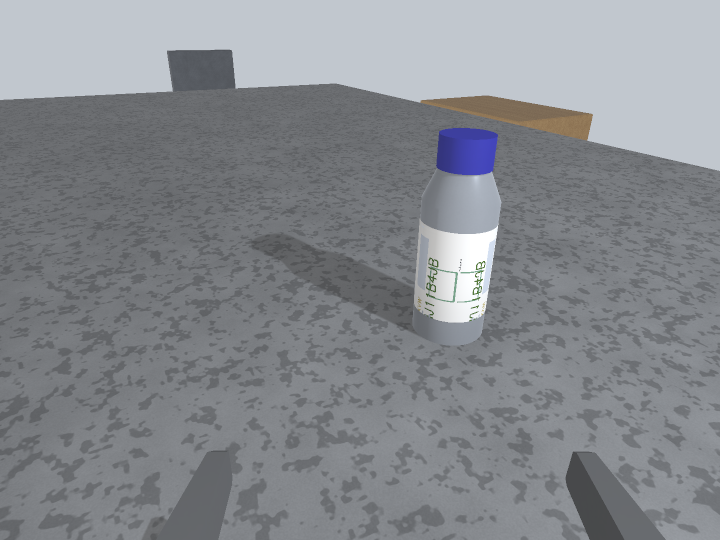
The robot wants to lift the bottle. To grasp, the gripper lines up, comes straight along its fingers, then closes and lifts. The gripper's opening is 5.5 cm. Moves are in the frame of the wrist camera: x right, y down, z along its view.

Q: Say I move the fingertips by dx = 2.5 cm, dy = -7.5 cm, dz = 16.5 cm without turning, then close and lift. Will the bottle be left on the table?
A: Yes

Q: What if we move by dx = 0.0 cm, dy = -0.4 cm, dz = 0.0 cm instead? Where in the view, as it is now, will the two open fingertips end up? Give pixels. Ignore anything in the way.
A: (230, 437) and (569, 438)

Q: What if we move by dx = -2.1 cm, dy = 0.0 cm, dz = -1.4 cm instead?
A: (47, 506) and (460, 506)

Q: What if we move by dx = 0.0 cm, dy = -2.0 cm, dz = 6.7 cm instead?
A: (290, 307) and (473, 308)

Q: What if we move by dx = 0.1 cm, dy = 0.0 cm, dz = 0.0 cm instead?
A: (239, 464) and (578, 464)

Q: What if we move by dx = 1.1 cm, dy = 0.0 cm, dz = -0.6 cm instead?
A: (292, 480) and (658, 480)

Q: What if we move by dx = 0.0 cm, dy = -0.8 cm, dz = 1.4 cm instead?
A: (249, 392) and (538, 393)

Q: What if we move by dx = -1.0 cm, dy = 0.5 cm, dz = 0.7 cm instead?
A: (184, 474) and (495, 474)
